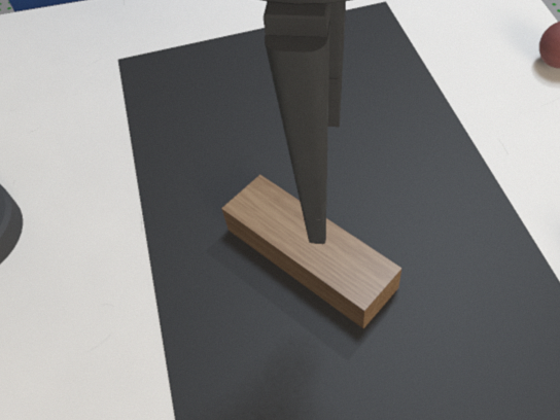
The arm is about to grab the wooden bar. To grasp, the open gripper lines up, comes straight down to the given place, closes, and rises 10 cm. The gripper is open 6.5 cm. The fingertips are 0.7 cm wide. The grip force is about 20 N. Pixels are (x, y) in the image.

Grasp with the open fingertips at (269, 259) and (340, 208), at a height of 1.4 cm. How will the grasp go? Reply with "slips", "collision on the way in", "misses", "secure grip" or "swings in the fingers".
secure grip
